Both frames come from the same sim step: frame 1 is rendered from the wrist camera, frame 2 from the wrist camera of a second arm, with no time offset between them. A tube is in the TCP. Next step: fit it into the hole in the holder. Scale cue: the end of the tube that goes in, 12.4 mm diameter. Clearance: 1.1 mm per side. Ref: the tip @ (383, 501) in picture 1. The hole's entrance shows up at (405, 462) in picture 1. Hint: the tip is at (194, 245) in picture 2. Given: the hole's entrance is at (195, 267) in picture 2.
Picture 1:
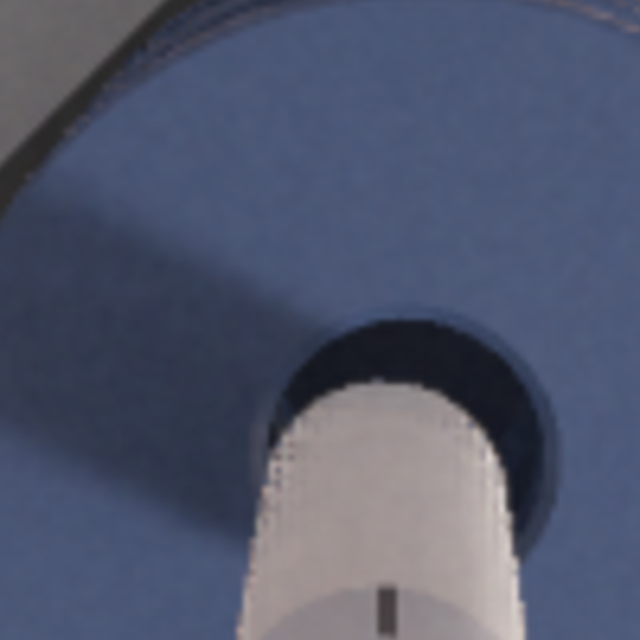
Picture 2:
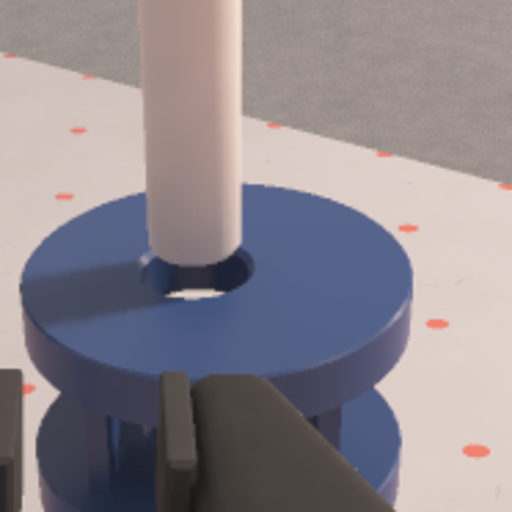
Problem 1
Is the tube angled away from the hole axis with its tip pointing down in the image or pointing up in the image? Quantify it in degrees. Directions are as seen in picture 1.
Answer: 0 degrees
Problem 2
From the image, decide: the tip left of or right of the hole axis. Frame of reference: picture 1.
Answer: Left
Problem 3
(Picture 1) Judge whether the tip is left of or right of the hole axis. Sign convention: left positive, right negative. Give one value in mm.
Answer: 1.1
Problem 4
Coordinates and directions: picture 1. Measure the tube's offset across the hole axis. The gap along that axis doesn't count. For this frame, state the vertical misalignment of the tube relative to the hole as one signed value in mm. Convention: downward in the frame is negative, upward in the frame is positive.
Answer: -1.3 mm
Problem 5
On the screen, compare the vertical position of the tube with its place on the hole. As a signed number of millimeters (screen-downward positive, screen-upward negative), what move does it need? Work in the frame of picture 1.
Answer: -1.3 mm
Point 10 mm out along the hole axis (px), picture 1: (405, 495)
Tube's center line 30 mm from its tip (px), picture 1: (381, 619)
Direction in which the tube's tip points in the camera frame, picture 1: [0.00, -0.33, 0.94]
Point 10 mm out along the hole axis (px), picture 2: (193, 201)
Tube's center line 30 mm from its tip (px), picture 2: (190, 27)
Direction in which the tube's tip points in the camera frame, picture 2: [0.06, 0.78, 0.62]
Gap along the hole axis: 4.3 mm
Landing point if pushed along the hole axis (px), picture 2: (195, 273)
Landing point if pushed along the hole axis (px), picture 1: (383, 486)
